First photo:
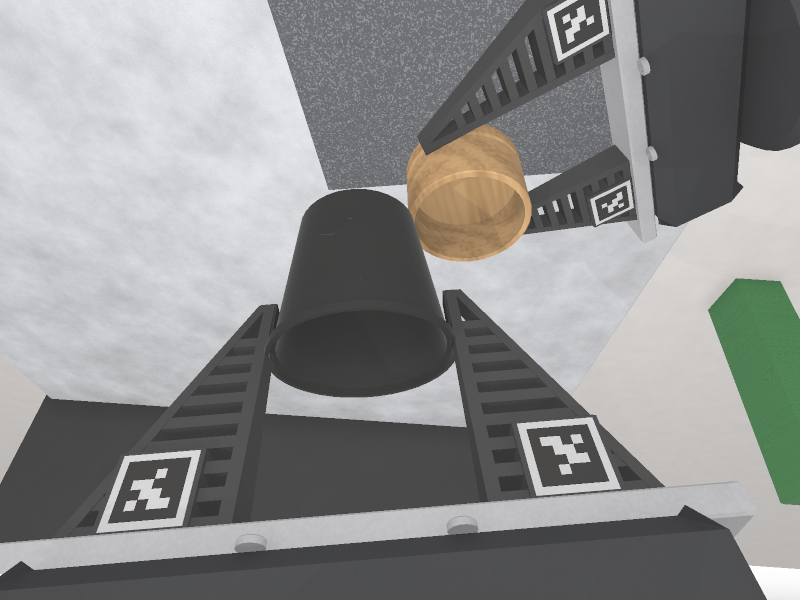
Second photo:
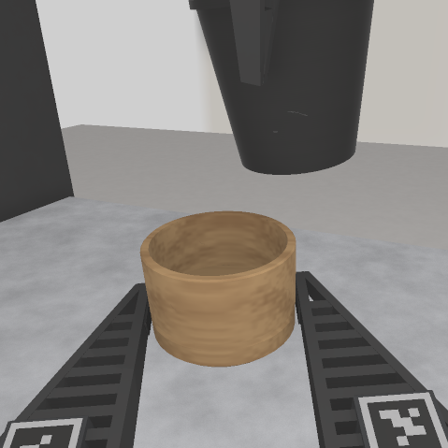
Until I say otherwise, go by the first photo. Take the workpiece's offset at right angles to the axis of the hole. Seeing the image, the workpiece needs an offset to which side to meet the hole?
The right
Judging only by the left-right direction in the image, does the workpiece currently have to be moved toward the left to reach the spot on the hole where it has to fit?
No
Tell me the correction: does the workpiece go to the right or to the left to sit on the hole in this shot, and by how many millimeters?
To the right, 35 millimeters
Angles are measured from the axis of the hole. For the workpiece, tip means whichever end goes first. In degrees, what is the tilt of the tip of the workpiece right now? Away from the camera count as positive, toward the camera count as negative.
-5°
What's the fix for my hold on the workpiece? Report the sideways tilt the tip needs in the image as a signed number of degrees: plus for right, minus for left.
3°
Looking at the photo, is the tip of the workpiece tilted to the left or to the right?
To the left.
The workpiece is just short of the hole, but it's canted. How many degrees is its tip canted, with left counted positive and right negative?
+3°
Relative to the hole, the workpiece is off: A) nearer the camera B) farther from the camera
A
